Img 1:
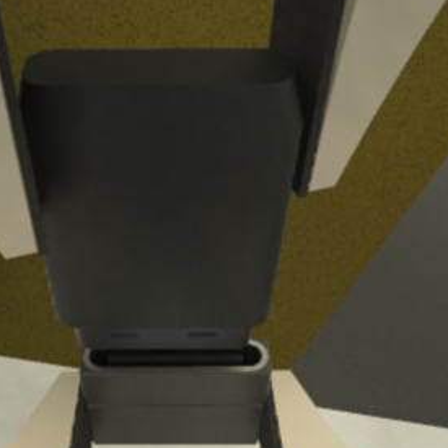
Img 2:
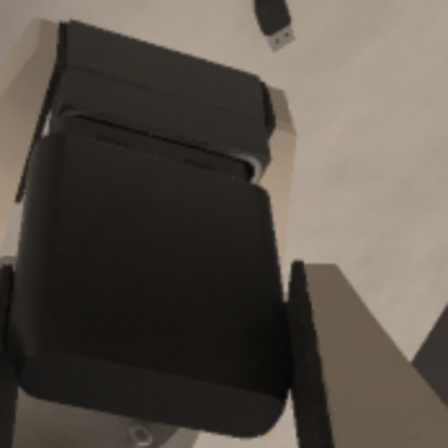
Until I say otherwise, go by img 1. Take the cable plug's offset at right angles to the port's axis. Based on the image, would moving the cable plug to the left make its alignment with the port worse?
Yes
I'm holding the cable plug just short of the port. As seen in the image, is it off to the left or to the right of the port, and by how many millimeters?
To the left, 2.1 mm
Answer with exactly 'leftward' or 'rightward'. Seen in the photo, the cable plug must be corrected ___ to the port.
rightward
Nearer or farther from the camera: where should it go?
nearer
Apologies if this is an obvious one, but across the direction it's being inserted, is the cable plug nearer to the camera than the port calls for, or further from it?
further
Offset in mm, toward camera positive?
-1.7 mm
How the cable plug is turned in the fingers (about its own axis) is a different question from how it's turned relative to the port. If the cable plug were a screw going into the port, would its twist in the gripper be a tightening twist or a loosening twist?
It would be a tightening twist of 20 degrees.
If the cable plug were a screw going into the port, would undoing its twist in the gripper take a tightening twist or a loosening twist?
It would take a loosening twist of 20 degrees.
